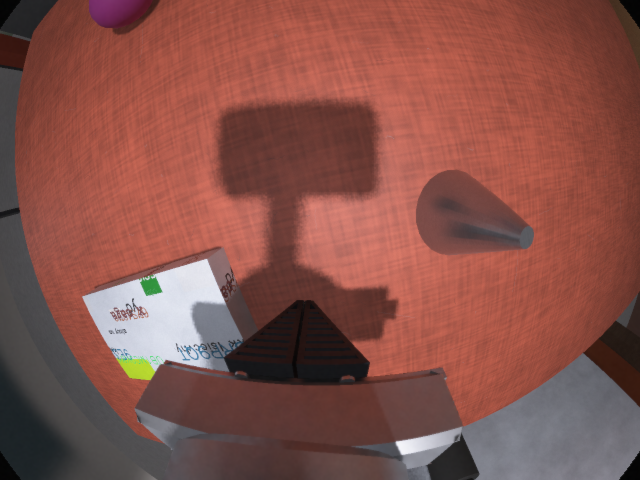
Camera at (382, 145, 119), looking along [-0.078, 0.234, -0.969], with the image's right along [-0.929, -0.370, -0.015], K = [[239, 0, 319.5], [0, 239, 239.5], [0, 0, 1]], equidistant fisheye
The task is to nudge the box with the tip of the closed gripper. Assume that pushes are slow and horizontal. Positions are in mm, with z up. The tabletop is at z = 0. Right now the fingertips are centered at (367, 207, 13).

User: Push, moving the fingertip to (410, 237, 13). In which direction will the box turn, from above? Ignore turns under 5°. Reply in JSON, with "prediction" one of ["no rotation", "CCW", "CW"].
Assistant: {"prediction": "no rotation"}
